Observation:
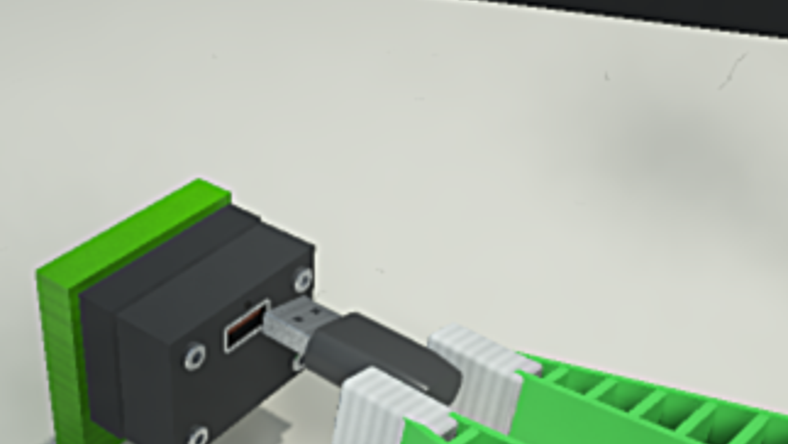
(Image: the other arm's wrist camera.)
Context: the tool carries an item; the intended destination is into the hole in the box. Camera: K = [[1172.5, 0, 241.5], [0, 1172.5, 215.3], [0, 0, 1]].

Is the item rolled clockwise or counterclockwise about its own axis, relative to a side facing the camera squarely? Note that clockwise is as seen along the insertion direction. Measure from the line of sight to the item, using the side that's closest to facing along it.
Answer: Counterclockwise
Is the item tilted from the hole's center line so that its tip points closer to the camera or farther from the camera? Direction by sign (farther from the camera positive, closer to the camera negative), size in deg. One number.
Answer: 1
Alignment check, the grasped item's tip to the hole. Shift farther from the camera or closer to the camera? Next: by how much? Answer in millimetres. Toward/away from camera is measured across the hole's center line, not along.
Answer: Farther, 5.5 mm
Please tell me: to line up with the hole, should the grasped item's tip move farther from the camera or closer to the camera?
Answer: Farther
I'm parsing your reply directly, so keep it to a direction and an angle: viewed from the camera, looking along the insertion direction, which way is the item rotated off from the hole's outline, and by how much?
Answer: clockwise 11°
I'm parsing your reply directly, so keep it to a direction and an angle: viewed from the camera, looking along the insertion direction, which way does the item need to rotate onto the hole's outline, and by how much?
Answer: counterclockwise 11°
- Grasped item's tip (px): [282, 313]
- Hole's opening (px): [247, 325]
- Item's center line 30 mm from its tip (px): [409, 381]
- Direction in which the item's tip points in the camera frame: [-0.74, -0.36, 0.57]
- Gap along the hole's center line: 9.1 mm
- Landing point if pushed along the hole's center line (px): [246, 295]
